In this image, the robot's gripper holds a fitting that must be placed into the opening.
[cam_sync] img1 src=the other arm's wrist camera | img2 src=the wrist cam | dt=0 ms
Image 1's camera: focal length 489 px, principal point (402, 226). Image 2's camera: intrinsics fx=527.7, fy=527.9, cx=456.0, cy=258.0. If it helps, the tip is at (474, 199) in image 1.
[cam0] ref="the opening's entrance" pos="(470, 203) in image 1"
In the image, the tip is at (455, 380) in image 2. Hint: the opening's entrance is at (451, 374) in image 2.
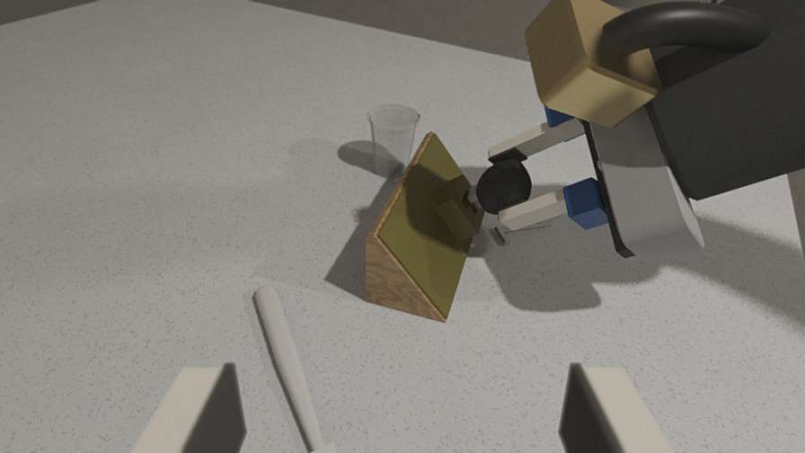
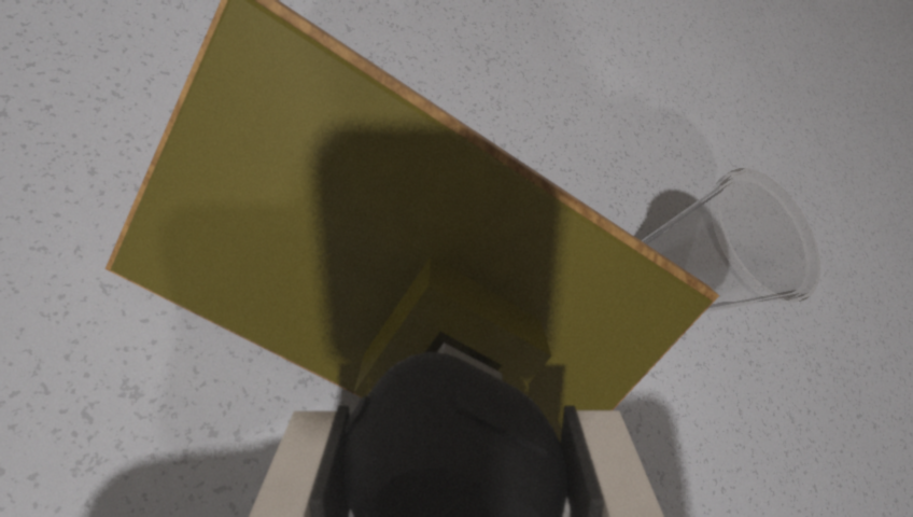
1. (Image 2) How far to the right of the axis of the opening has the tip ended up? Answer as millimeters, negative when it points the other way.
0.6
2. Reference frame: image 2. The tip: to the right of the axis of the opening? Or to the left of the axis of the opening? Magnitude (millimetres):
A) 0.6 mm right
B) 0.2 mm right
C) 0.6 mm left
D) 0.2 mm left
A
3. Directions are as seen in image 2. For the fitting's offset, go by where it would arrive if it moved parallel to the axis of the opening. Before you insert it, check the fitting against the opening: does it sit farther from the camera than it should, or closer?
Closer
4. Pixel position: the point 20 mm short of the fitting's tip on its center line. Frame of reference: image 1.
(505, 186)
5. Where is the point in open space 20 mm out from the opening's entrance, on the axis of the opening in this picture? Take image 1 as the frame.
(501, 190)
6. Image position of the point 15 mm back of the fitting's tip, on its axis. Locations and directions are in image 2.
(455, 441)
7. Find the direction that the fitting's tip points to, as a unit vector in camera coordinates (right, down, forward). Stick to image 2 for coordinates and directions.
[-0.01, -0.38, 0.92]
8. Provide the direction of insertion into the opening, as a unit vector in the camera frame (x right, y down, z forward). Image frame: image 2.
[-0.01, -0.39, 0.92]
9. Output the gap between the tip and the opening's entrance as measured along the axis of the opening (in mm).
3.7
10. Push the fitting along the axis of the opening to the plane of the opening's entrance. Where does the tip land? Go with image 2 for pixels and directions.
(454, 368)
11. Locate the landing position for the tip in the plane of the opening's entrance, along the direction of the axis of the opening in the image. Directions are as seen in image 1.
(469, 202)
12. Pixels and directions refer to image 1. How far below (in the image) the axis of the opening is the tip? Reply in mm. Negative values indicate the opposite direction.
-1.2
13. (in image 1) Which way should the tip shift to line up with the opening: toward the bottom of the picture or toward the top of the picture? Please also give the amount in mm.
1.2 mm down
